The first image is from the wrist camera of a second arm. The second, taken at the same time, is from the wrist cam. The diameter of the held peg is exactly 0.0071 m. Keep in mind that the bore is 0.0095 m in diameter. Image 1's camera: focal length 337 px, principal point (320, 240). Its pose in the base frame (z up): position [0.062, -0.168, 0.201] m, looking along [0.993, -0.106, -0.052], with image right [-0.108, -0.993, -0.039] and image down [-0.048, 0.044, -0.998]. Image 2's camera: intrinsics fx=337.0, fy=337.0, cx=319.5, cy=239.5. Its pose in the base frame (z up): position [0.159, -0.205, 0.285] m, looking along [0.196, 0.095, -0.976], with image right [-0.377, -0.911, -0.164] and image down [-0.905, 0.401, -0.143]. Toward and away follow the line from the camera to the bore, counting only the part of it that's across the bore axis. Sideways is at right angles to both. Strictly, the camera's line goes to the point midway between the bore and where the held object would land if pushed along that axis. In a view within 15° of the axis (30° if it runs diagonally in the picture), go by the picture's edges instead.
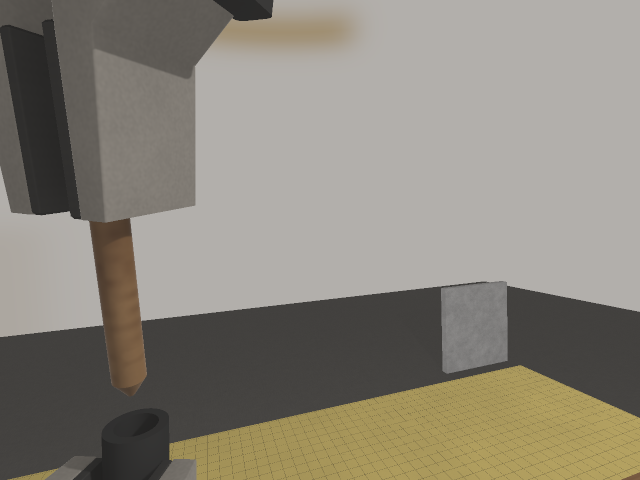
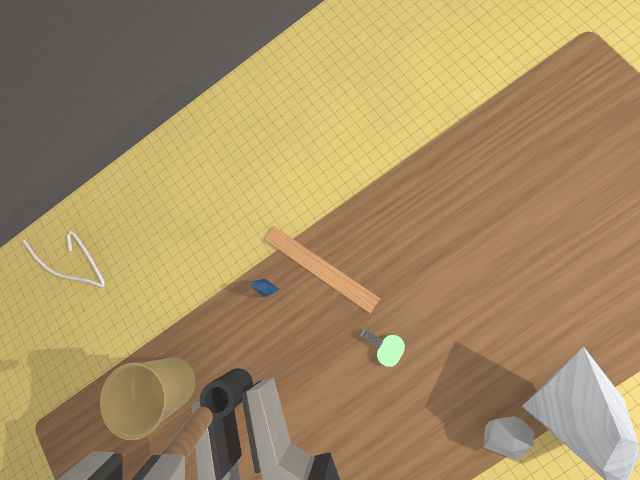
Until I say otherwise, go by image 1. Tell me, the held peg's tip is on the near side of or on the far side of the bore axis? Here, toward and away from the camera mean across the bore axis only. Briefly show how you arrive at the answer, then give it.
Image 1: tip at (131, 393), bore at (136, 424)
Image 2: tip at (207, 410), bore at (216, 399)
Let g be the gap along the axis, d the offset away from image 1's camera, and s the offset to the right in image 1
s ≈ -0.9 mm
In image 1 it looks 6.6 mm out along the axis: 0.88 g + 0.48 d = 6.6
In image 2 it looks 1.1 mm across the axis (down is positive): -0.99 d - 0.17 s = 1.1
Solving: g = 8.0 mm, d = -1.0 mm
=> Near side

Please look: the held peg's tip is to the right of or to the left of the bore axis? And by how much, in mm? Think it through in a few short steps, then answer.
Tip at (131, 393), bore at (136, 424)
Gap along the axis ≈ 8.0 mm
Pushed straight in, it lands at (132, 427)
Its miss has a component of 4.8 px left
Scale that way ≈ 5.05 px/mm
Offset = 4.8 / 5.05 = 1.0 mm
=> Left, 1.0 mm

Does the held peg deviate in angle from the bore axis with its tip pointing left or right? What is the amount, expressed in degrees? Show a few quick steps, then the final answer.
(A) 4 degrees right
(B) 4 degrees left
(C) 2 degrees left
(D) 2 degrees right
Tip at (131, 393)
30 mm back along its center line: (116, 269)
If it were straight, that would be at (128, 264)
The difference has a component of 12.2 px left
At about 5.34 px/mm, that's 12.2 / 5.34 = 2.3 mm
Its rear end leans asin(2.3 / 30) = 4° that way, so its tip points right
=> A

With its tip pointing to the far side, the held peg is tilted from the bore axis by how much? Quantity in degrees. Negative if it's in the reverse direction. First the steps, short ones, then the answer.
If it were straight, the held peg would be seen about 65° from end-on
It's seen about 56° from end-on
Its rear end leans 65 - 56 = 9° to the near side, so its tip points to the far side
=> 9
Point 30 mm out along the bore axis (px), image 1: (134, 298)
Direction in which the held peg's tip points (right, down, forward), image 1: [-0.03, 0.97, 0.24]
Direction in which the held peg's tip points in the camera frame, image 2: [0.05, -0.02, 1.00]
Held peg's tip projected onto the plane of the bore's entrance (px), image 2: (216, 403)

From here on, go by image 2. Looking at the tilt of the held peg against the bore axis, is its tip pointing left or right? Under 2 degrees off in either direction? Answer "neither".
Left
